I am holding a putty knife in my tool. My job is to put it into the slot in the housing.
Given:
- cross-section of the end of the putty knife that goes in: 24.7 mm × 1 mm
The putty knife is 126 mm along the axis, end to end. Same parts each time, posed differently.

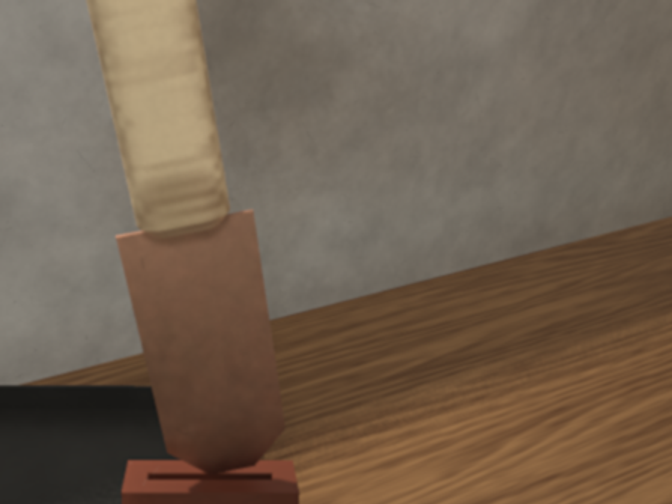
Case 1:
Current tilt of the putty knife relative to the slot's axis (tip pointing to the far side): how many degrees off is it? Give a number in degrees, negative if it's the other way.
7.5
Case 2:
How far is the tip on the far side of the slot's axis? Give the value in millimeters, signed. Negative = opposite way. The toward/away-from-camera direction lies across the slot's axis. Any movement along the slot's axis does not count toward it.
0.9
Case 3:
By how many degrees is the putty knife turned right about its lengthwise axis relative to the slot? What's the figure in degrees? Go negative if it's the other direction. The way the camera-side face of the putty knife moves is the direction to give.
5.5

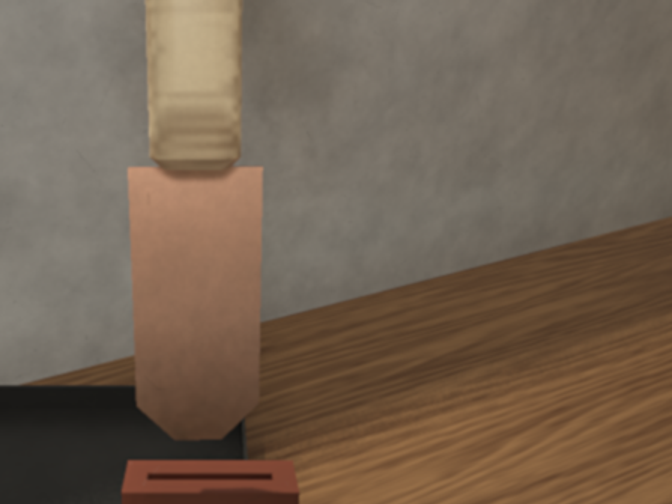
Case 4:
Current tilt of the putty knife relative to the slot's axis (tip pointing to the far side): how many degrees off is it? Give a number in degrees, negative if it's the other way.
-1.7
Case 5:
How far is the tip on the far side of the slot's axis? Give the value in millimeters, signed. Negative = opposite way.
0.1
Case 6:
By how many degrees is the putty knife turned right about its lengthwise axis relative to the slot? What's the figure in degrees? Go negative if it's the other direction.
2.7

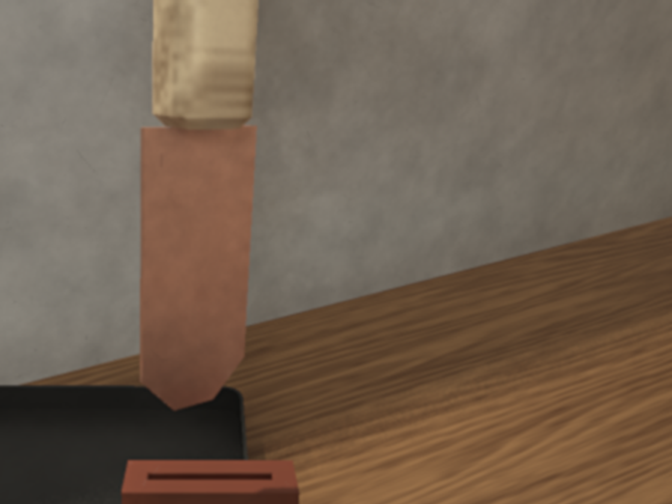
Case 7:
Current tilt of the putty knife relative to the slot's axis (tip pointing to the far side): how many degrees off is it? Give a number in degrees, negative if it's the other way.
0.1
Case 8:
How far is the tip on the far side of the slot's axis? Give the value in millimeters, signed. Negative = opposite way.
1.5
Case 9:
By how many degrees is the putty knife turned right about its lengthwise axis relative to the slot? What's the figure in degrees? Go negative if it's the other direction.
35.7

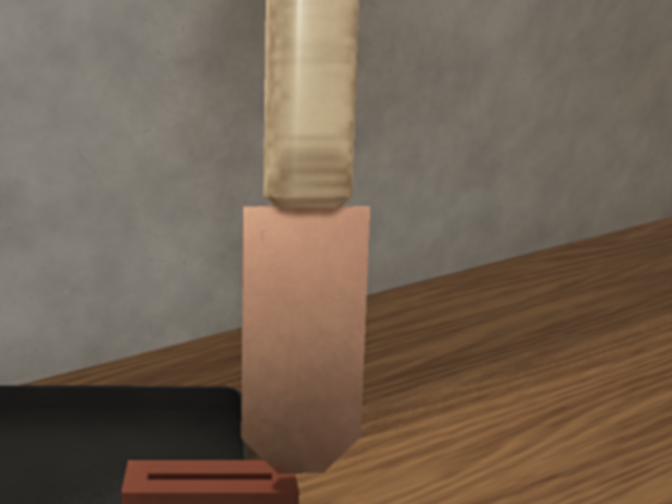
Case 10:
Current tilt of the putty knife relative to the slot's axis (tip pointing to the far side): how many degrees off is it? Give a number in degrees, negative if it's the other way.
-7.7
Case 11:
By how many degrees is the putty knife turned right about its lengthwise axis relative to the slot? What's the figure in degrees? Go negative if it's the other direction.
2.6

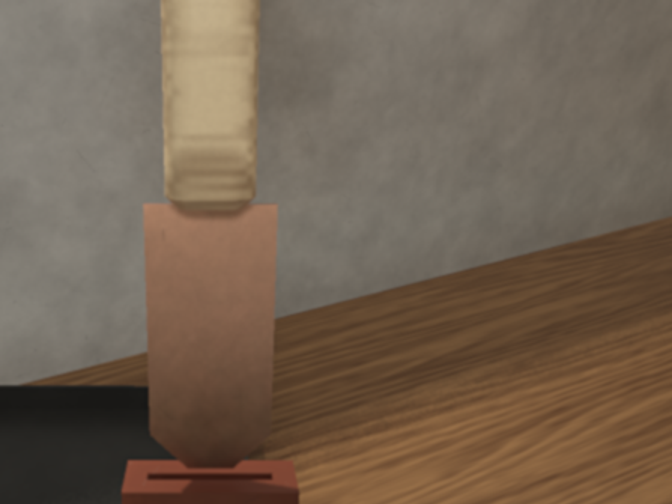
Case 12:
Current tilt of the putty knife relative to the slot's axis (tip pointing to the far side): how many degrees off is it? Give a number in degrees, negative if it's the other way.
0.0
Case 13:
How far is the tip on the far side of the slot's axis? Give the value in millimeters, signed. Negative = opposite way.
0.0
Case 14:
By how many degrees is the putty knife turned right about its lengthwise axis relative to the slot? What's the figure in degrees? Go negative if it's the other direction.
0.0

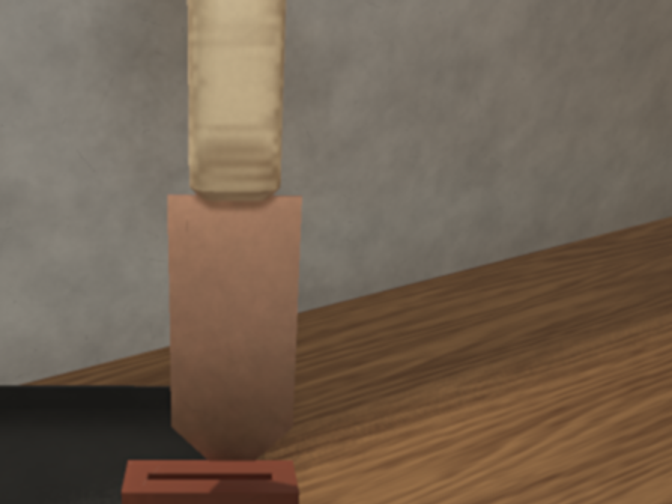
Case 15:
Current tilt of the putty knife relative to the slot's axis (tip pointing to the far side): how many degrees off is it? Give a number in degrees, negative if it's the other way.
0.0
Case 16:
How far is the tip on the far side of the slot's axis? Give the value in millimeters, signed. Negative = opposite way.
0.4
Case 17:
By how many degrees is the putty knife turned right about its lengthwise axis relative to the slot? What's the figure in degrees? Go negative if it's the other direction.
-0.8

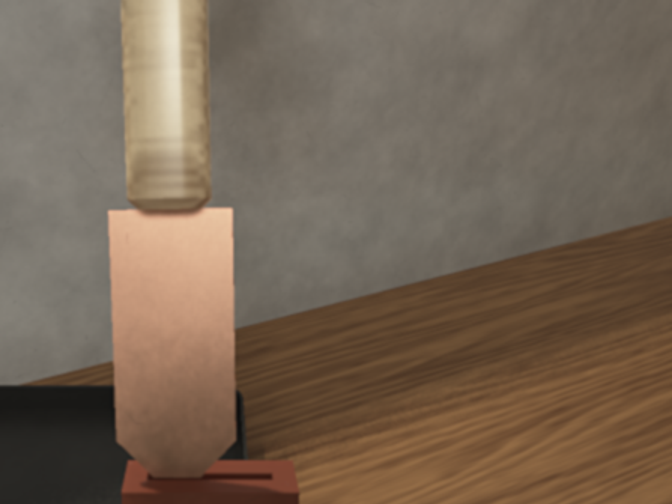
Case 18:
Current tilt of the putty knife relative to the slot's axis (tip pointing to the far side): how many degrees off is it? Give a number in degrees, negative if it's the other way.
-11.7
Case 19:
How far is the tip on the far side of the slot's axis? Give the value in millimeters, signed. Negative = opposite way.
-0.8
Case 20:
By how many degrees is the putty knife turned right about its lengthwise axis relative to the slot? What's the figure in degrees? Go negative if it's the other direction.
-2.8

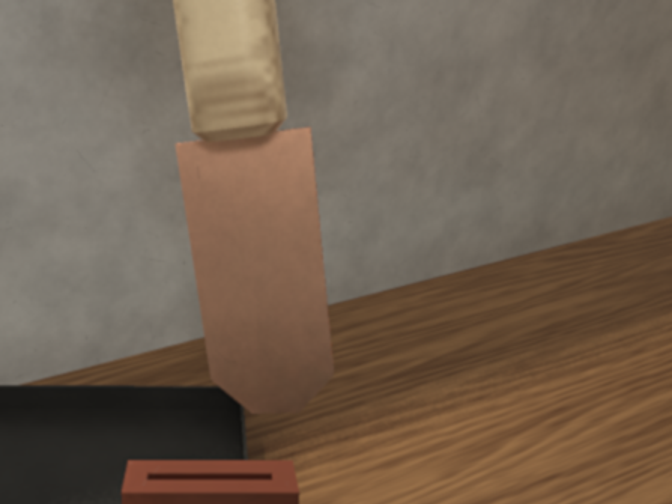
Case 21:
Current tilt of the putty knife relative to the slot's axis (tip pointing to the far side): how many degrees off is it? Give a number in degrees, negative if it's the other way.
-0.2
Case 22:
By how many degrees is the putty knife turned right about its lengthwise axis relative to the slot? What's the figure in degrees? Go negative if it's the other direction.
-13.1
